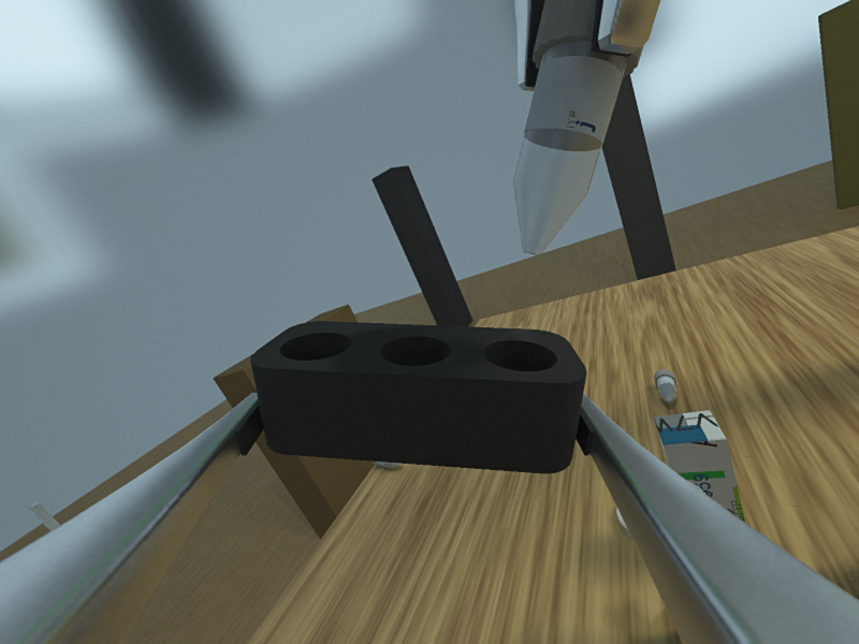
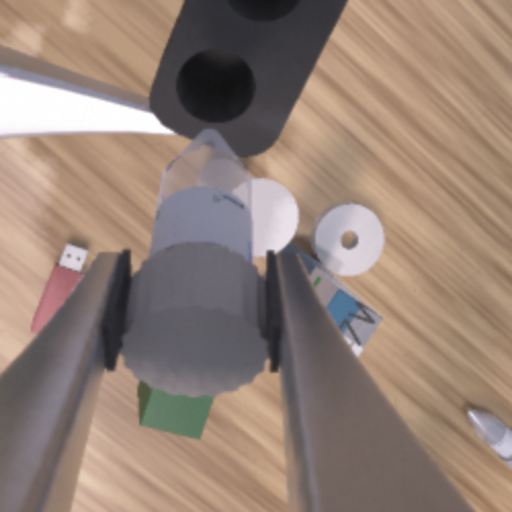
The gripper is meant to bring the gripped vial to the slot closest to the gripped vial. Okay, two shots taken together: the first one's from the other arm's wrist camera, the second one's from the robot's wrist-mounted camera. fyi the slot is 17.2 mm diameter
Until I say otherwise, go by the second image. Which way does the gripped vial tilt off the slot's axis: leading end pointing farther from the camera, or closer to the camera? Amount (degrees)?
11° closer
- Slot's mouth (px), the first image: (519, 354)
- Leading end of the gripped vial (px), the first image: (531, 253)
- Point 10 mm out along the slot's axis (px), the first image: (523, 314)
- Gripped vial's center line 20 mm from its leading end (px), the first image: (558, 154)
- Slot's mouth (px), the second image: (215, 87)
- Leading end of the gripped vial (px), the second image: (209, 136)
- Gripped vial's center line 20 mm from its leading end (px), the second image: (204, 212)
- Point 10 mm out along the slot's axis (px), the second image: (214, 105)
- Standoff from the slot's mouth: 24.0 mm
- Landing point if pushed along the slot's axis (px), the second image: (214, 89)
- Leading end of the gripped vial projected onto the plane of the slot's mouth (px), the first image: (521, 354)
